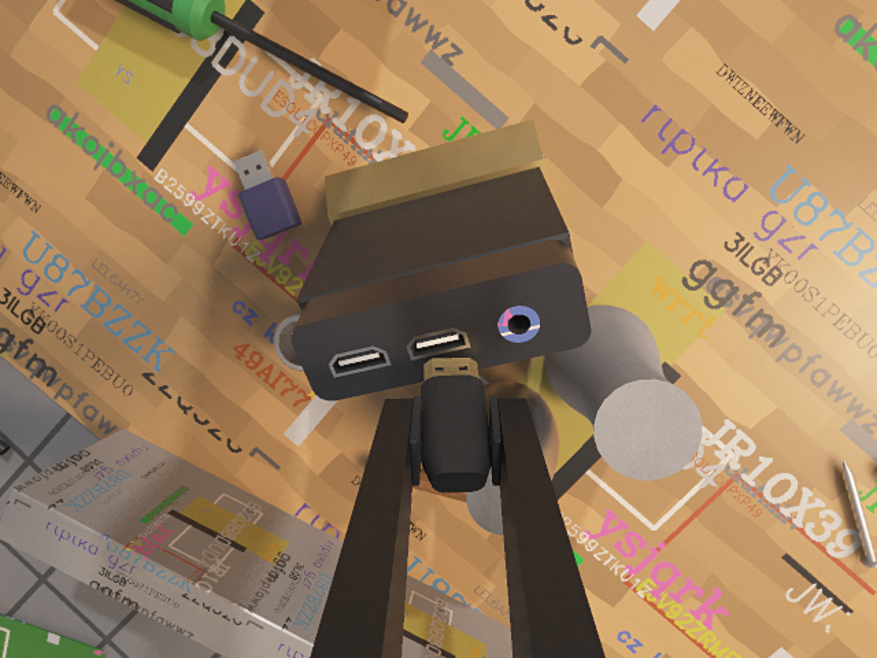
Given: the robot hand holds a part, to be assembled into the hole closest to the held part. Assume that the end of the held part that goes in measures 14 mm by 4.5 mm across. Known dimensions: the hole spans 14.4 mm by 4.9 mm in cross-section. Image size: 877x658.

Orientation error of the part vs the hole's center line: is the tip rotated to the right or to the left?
left
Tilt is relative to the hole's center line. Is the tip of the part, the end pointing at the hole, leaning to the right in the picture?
No
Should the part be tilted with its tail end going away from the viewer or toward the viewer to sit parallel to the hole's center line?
toward
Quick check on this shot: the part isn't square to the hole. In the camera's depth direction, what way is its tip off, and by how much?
Toward the camera, 10°
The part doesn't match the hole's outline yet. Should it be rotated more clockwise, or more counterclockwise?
It should be rotated more counterclockwise.
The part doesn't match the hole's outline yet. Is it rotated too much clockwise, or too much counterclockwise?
It's rotated too much clockwise.
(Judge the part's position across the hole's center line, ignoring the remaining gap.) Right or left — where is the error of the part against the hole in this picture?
Right
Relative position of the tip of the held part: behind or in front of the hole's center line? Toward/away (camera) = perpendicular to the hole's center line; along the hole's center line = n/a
behind
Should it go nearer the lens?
Yes
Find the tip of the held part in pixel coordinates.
(450, 363)
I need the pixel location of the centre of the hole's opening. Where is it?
(437, 343)
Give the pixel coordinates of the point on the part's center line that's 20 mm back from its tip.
(454, 420)
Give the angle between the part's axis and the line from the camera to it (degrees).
43
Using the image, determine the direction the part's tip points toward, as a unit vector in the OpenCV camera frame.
[-0.03, -0.63, 0.77]
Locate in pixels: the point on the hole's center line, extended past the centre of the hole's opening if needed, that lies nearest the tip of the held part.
(437, 347)
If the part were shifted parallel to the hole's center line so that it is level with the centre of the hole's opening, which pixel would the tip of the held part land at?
(450, 359)
